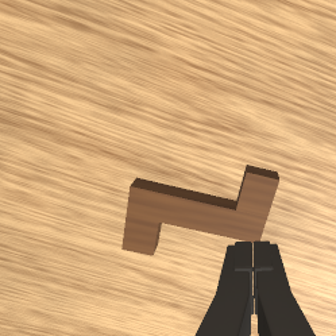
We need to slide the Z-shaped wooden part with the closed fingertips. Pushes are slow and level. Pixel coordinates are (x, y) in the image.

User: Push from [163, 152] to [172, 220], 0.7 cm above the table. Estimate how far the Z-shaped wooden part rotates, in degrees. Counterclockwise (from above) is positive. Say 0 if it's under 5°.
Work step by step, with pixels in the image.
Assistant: In the image, it goes mostly down.
The center of mass is at [198, 211].
The push's line passes left of the center of mass.
Pushing down, left of the center of mass, turns it counterclockwise.
Answer: 32
